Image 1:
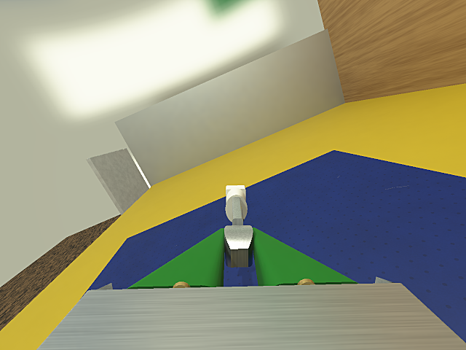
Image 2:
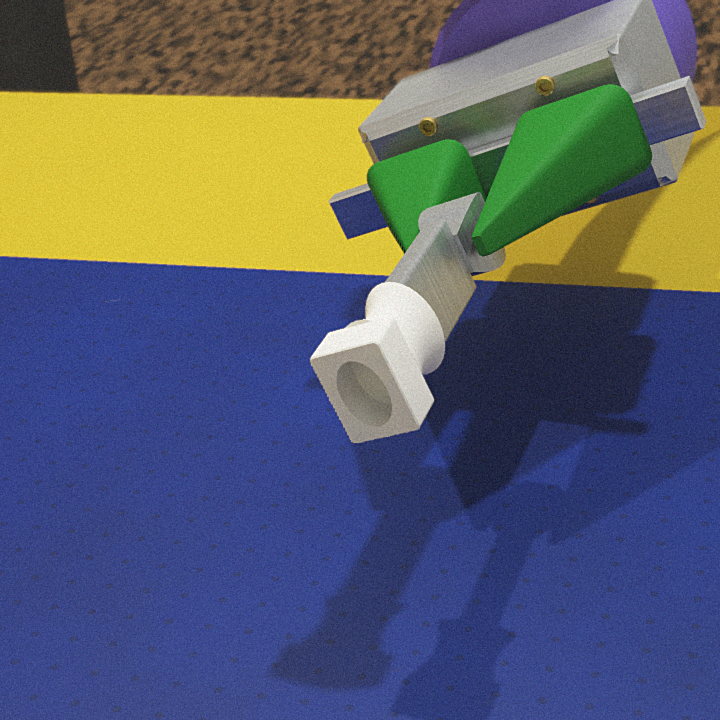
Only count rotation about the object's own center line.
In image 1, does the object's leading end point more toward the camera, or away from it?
Away
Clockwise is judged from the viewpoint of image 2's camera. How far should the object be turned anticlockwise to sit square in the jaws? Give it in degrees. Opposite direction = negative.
0.0
